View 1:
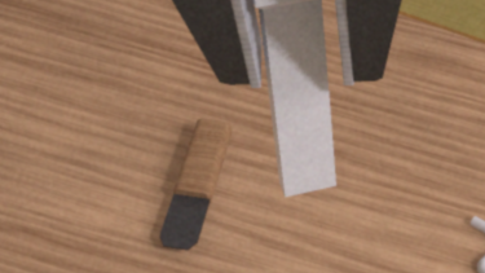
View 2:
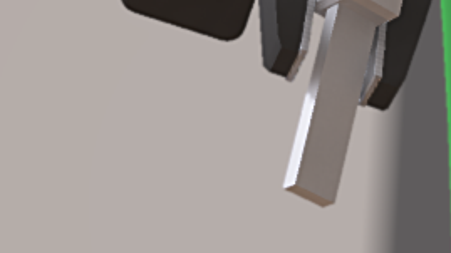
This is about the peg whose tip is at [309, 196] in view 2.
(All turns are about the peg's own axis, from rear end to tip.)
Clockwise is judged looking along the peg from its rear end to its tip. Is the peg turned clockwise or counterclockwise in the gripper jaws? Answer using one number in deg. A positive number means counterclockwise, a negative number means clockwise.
17.7
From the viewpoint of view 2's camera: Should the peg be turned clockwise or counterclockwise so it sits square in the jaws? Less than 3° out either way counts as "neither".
counterclockwise
